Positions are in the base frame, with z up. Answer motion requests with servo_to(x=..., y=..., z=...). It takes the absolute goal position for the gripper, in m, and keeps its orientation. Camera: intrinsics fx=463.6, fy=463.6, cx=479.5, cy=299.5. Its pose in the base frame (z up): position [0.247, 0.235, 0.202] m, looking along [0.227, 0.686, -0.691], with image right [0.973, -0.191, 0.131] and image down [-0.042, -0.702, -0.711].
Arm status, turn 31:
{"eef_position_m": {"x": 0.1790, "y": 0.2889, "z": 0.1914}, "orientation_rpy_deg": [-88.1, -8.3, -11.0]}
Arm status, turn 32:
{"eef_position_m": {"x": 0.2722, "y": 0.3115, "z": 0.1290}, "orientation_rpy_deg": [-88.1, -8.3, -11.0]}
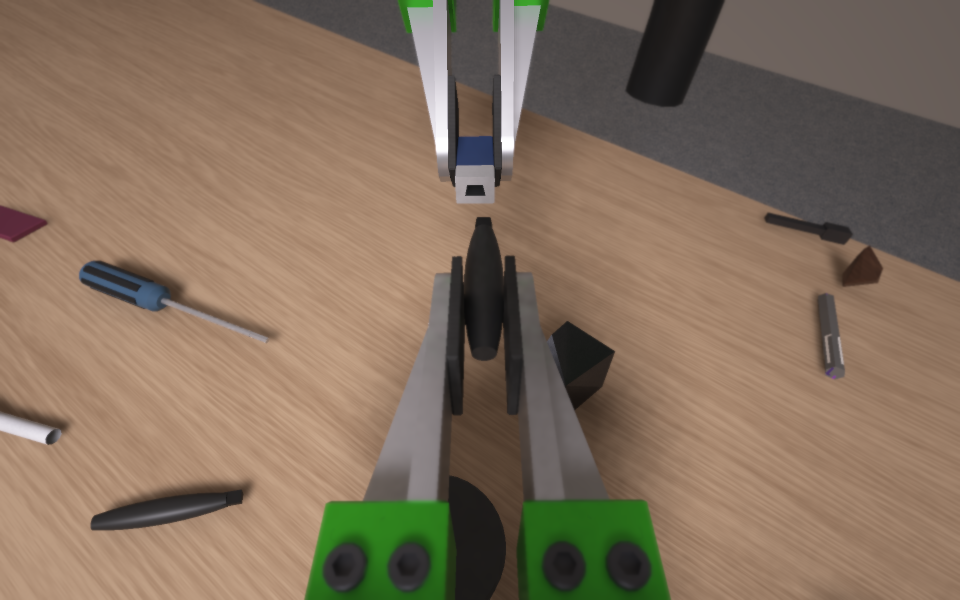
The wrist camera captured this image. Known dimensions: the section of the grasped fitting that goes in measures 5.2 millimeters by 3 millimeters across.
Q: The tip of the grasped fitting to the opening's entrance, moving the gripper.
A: servo_to(x=0.2699, y=0.3170, z=0.1358)

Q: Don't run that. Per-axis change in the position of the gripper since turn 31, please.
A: {"x": 0.0932, "y": 0.0226, "z": -0.0624}

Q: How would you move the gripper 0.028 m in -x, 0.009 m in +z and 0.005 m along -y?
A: servo_to(x=0.2442, y=0.3065, z=0.1380)
